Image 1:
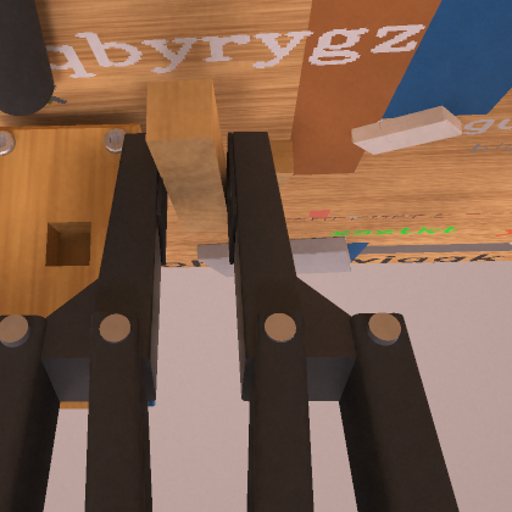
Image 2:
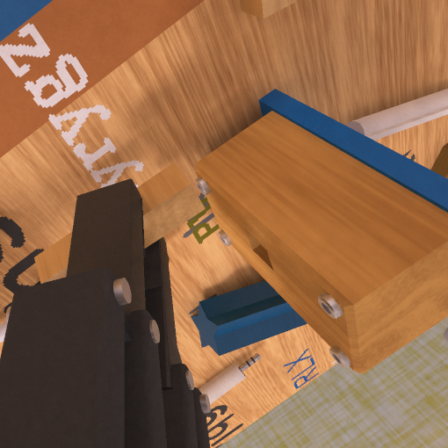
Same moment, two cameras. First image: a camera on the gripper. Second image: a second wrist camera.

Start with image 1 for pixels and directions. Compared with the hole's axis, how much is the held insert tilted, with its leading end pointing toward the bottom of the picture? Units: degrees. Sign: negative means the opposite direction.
6
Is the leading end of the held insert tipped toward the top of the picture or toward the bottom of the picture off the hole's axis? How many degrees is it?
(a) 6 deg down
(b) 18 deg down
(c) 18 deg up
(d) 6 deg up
a
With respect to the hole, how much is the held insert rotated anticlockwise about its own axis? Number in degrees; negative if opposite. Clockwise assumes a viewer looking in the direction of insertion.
0
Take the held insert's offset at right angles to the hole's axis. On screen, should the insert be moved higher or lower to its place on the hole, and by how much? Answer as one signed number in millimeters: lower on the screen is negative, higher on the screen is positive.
-5.9 mm
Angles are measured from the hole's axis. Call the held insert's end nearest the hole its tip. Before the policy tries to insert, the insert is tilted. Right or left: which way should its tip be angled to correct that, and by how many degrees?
Left, 4 degrees
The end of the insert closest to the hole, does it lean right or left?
It leans right.
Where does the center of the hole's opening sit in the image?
(68, 243)
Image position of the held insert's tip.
(207, 209)
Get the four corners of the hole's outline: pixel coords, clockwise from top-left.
(47, 222), (91, 221), (89, 265), (45, 266)
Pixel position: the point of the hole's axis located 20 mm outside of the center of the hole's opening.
(47, 226)
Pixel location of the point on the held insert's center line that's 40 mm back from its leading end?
(185, 131)
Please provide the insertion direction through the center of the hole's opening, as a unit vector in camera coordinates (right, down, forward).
[0.05, 0.28, 0.96]
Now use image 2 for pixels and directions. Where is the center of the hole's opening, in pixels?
(259, 250)
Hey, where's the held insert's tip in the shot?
(189, 185)
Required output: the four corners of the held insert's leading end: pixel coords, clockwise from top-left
(174, 162), (190, 183), (205, 208), (189, 187)
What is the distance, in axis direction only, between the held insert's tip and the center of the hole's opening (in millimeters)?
10.1 mm
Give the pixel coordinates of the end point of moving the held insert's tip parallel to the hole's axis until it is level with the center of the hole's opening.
(220, 164)
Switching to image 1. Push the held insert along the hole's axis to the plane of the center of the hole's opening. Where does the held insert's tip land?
(207, 218)
